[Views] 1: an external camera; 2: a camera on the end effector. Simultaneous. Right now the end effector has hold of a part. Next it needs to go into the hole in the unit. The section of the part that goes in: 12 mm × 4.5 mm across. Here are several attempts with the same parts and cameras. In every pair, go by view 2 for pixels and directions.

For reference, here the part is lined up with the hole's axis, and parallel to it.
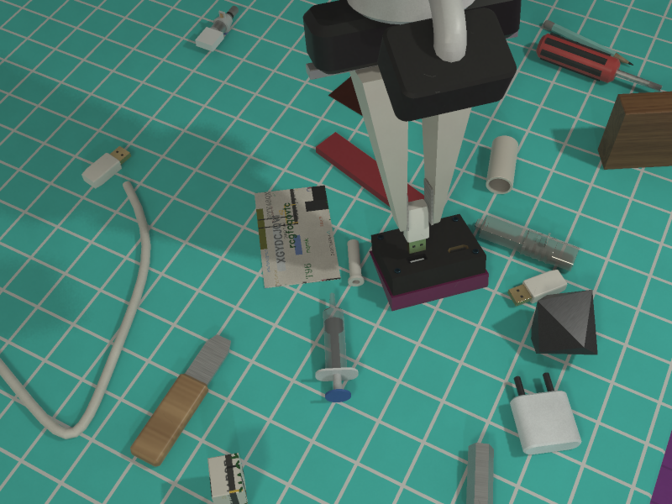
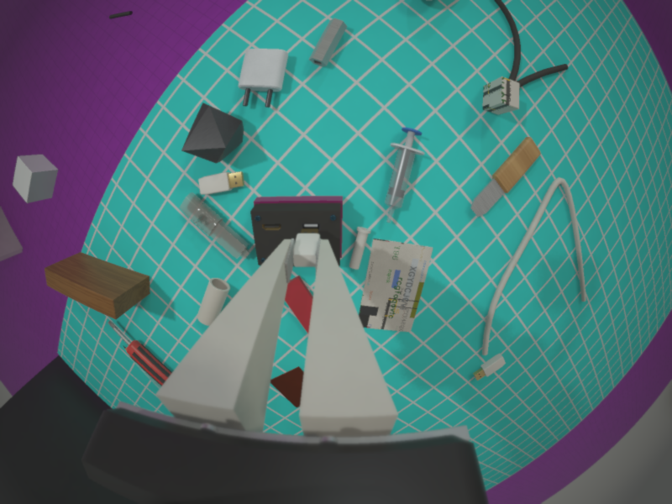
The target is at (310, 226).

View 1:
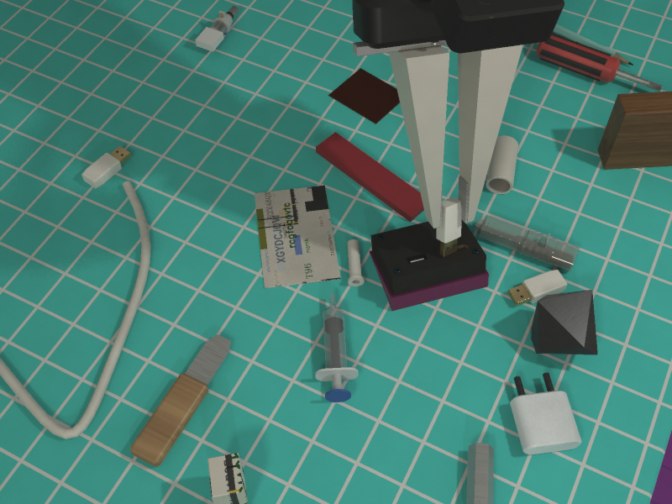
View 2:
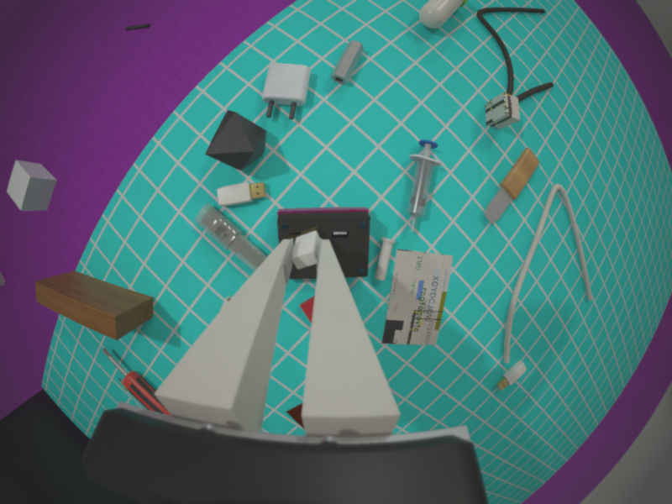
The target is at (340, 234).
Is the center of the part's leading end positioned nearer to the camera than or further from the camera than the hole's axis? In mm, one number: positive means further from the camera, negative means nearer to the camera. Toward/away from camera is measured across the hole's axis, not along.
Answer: -5
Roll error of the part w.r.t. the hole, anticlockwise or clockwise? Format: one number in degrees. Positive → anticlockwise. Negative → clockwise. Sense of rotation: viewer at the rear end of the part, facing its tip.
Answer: 21
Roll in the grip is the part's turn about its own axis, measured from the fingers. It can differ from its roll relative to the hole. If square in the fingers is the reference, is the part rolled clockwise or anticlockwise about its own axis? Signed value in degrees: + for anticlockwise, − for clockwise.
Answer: 21
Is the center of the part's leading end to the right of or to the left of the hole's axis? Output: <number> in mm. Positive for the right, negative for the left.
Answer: -21
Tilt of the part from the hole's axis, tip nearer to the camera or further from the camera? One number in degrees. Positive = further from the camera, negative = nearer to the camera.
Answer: -9
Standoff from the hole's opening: 1 mm
